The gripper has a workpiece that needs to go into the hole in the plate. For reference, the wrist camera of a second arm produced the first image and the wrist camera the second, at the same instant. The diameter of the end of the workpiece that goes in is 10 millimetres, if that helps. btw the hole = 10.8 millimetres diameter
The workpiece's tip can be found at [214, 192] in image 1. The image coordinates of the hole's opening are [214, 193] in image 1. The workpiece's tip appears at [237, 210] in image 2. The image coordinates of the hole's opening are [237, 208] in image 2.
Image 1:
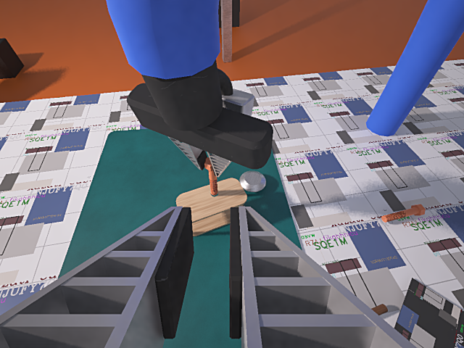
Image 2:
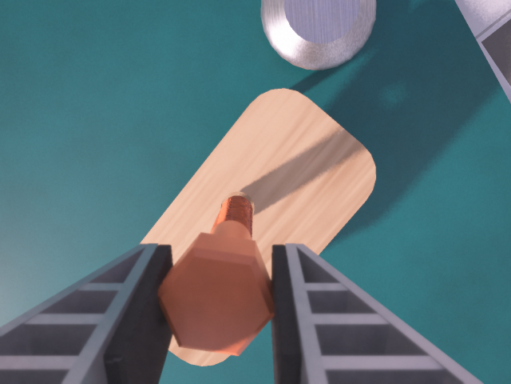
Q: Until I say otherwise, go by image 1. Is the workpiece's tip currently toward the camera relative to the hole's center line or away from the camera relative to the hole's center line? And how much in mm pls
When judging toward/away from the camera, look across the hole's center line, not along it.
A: Toward, 0.1 mm

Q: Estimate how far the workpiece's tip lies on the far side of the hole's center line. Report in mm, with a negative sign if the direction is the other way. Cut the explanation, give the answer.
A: -0.1

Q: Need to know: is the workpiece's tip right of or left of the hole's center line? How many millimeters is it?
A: Left, 0.2 mm
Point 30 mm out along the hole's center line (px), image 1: [213, 180]
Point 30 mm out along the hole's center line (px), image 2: [231, 233]
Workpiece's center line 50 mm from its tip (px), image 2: [224, 267]
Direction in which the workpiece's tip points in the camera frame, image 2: [0.00, -0.16, 0.99]
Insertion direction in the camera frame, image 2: [0.00, -0.16, 0.99]
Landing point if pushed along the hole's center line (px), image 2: [237, 208]
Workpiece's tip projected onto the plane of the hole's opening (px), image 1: [214, 193]
